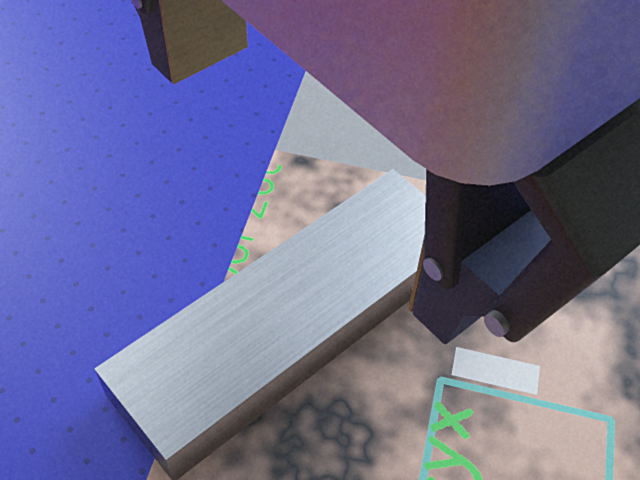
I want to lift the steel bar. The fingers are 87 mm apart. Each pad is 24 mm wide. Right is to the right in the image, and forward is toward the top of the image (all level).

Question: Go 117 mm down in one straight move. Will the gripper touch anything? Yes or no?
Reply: Yes
